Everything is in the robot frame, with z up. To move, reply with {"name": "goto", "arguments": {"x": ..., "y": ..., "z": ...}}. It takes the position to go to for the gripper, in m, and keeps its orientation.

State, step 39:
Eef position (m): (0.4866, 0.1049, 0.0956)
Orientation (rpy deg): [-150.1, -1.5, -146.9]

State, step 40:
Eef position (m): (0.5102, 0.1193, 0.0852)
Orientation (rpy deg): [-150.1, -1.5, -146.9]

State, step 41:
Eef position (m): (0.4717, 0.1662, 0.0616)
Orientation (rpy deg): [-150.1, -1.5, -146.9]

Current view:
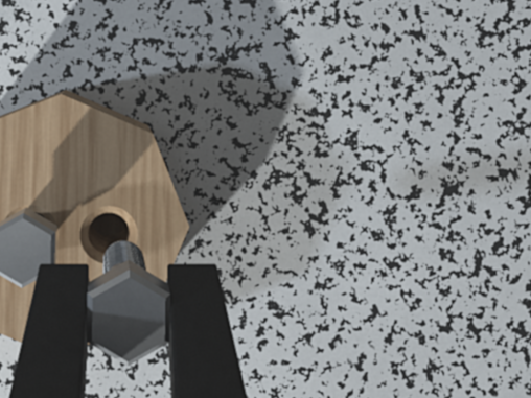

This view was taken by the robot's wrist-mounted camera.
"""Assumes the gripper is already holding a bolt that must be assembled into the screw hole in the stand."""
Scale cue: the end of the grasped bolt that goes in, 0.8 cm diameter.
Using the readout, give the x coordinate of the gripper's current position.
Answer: 0.4717 m
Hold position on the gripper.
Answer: {"name": "goto", "arguments": {"x": 0.4717, "y": 0.1662, "z": 0.0616}}
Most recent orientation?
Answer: [-150.1, -1.5, -146.9]
